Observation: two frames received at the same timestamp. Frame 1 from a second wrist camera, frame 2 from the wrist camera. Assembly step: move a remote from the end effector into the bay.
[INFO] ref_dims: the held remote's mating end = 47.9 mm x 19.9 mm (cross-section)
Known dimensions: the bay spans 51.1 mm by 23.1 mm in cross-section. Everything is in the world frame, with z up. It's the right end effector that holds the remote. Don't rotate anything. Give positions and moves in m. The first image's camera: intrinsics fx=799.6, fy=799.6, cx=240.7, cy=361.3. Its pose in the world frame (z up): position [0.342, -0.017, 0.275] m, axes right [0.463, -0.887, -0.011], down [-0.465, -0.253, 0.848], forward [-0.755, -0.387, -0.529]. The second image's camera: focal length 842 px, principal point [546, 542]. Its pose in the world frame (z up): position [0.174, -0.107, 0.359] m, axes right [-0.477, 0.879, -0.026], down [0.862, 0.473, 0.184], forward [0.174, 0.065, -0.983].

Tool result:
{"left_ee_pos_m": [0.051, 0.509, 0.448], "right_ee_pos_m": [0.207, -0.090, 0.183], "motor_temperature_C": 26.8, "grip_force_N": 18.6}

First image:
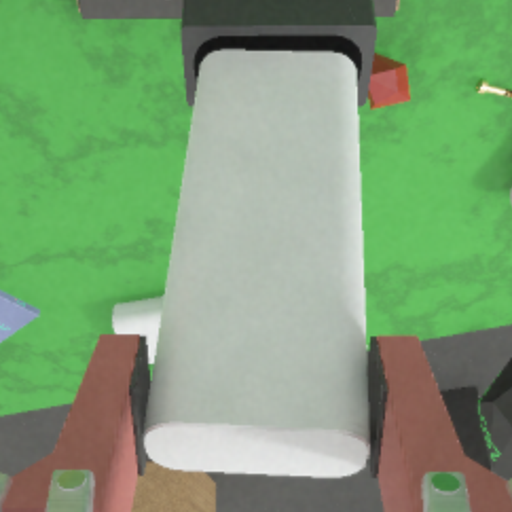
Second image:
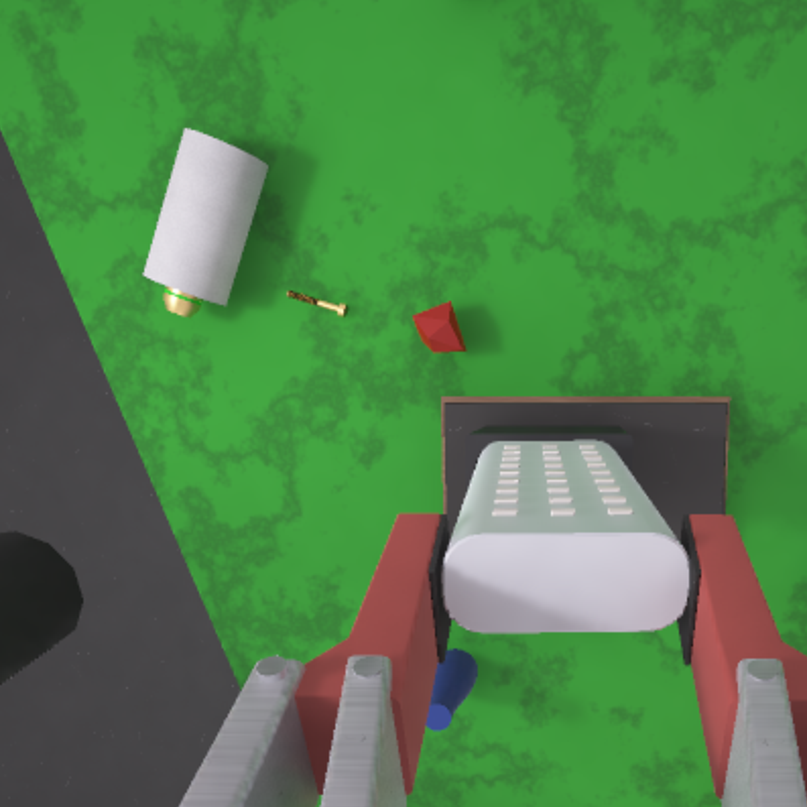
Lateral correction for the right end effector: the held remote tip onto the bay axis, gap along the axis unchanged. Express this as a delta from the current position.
[0.002, 0.001, 0.000]
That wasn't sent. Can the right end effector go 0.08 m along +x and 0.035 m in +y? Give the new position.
[0.287, -0.055, 0.183]
